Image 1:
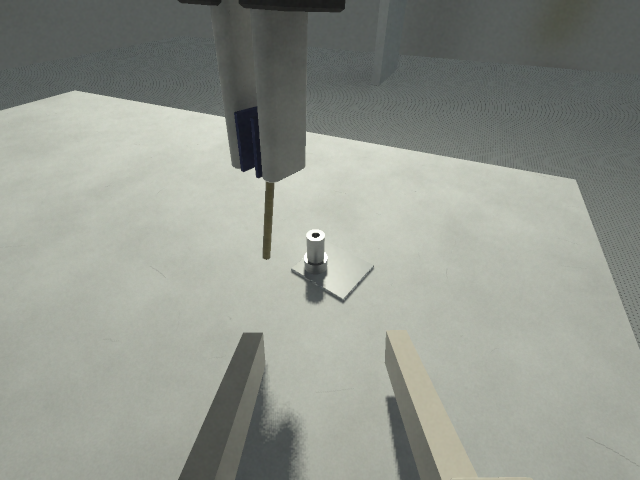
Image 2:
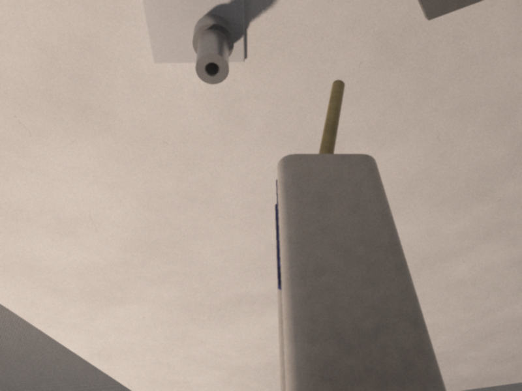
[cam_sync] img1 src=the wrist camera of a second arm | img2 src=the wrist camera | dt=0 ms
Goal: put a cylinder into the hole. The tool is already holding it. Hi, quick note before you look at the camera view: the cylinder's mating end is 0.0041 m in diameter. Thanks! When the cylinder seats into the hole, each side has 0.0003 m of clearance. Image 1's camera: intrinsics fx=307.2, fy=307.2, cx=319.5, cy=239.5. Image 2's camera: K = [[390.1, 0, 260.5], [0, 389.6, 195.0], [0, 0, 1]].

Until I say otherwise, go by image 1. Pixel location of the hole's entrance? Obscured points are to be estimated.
(315, 235)
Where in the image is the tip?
(266, 258)
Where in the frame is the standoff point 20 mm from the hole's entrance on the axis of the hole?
(315, 208)
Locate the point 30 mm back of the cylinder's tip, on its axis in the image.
(269, 202)
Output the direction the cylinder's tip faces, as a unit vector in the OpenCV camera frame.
[-0.12, 0.90, 0.41]
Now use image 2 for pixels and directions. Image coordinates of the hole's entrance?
(212, 69)
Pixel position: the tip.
(338, 84)
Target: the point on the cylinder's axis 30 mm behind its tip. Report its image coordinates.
(327, 146)
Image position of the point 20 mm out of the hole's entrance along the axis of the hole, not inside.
(211, 101)
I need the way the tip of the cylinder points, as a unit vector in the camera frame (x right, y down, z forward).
[0.23, -0.76, 0.62]
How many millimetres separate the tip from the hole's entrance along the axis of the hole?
12.1 mm
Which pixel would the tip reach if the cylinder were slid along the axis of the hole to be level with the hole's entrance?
(331, 66)
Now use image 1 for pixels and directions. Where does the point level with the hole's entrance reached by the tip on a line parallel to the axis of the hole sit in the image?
(268, 274)
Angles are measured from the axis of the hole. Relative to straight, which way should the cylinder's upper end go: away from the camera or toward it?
Its upper end should go toward the camera.
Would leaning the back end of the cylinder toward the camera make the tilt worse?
No
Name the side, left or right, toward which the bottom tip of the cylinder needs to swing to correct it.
right
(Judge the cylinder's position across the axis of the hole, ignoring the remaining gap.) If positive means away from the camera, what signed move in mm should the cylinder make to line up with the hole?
+30.1 mm
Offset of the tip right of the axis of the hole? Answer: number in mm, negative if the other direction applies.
-28.3
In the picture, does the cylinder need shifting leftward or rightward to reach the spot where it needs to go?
It needs shifting rightward.
